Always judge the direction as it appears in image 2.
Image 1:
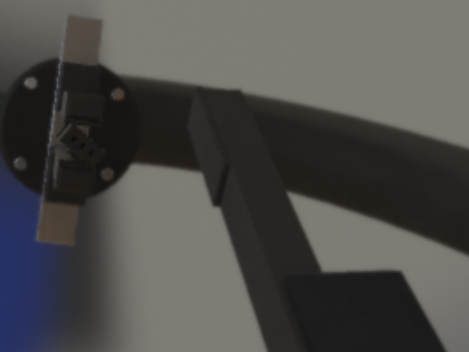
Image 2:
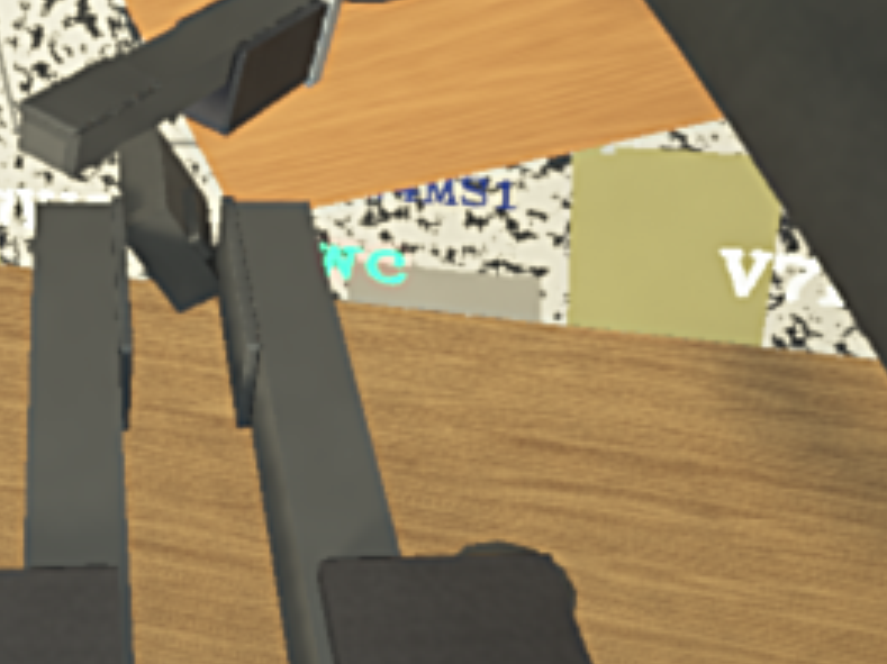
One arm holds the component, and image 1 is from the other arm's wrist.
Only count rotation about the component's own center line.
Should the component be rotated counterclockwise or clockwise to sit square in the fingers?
Clockwise
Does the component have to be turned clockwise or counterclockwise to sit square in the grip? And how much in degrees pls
Clockwise, 32°
